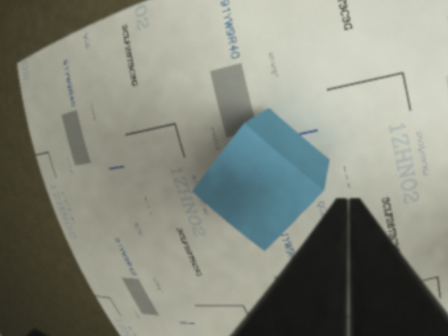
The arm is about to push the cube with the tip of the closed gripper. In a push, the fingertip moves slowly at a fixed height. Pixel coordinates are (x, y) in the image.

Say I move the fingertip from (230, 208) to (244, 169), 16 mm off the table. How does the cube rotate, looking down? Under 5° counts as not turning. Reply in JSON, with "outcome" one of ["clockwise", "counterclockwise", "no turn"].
{"outcome": "clockwise"}
